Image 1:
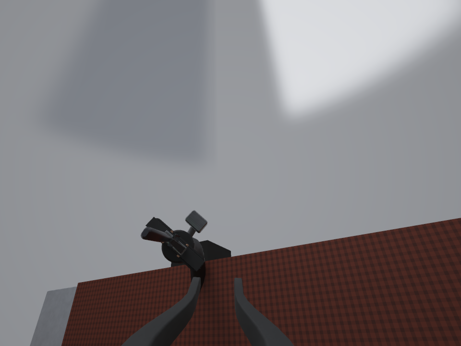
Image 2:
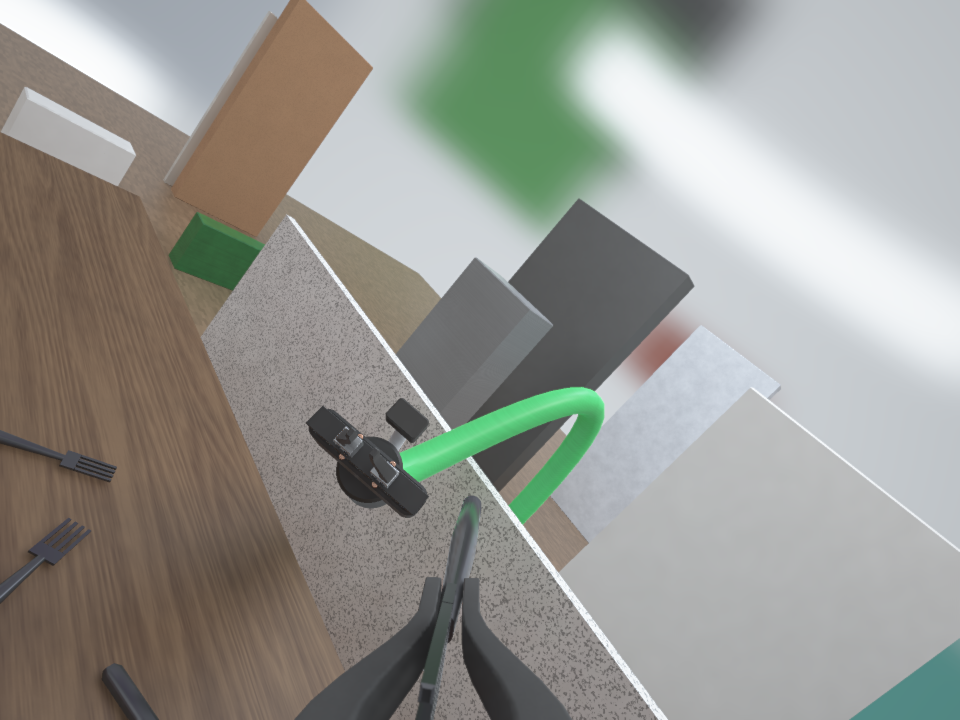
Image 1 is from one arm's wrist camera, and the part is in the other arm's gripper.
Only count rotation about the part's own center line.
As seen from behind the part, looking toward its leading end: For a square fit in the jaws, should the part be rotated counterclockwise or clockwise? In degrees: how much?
8.5 deg counterclockwise
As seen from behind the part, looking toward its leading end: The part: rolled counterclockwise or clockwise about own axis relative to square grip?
Clockwise
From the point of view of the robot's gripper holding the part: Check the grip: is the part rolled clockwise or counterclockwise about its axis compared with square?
Clockwise
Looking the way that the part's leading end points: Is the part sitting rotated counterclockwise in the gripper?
No
